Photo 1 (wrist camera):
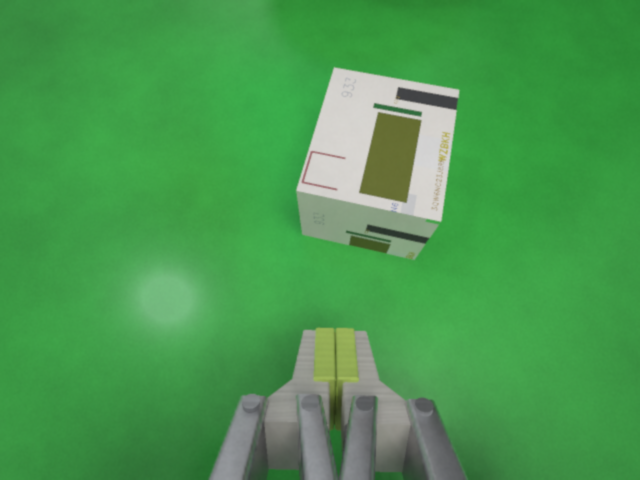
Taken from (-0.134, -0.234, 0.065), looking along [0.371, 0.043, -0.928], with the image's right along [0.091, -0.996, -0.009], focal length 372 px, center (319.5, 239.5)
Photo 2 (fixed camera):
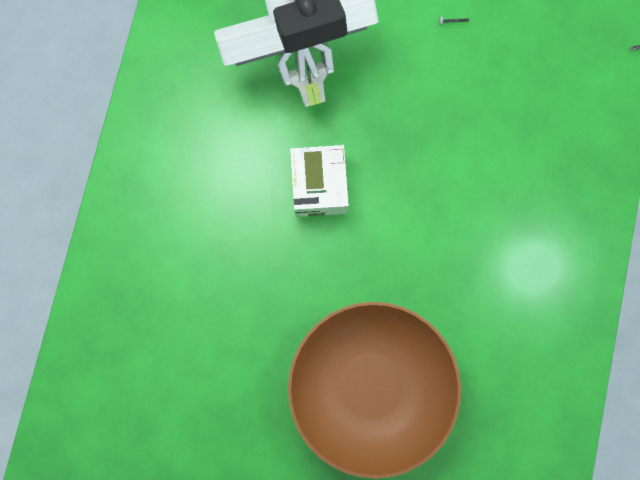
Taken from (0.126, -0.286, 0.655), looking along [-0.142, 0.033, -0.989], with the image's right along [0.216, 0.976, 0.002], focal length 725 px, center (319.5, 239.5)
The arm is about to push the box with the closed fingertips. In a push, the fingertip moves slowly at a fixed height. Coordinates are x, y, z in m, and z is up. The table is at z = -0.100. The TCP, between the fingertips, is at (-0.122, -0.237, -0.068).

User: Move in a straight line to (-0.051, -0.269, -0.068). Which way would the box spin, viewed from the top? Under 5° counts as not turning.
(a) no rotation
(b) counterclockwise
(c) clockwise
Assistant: b

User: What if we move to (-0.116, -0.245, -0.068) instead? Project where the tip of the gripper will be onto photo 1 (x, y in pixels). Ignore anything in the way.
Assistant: (359, 336)
